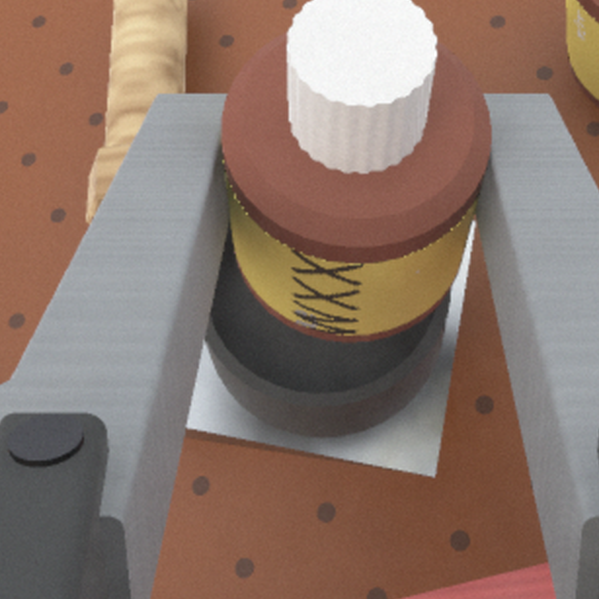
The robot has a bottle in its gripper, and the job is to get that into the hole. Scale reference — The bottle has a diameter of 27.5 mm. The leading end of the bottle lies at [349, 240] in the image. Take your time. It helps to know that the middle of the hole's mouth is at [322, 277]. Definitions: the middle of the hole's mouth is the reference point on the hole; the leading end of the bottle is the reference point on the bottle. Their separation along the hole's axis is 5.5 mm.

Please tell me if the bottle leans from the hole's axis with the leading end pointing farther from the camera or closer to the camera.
closer
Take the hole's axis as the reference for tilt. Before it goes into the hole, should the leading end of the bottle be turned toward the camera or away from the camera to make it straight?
away
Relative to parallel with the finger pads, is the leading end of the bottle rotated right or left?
left
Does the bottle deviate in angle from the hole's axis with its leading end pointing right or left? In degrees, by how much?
left, 2°
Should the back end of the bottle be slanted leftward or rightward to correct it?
It should be slanted leftward.
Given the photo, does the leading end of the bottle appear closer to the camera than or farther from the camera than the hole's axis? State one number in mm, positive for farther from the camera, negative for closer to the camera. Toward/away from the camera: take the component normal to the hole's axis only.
+2
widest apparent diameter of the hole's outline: 234 px
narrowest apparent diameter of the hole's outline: 218 px
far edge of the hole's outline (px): [318, 173]
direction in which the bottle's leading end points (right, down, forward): [-0.03, 0.54, 0.84]
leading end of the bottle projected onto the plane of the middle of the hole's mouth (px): [349, 258]
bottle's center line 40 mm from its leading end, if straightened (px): [346, 64]
